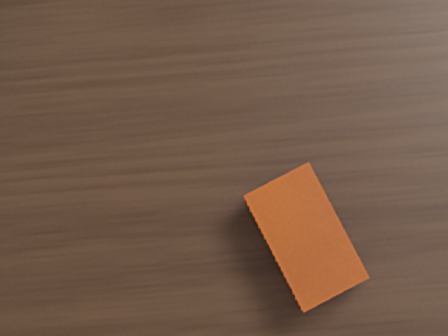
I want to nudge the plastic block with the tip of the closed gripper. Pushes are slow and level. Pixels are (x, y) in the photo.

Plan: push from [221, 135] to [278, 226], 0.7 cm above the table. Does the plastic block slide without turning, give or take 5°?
No

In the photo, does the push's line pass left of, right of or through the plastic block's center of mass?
Left of it

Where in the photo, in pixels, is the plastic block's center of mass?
[305, 238]

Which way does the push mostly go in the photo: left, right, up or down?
down
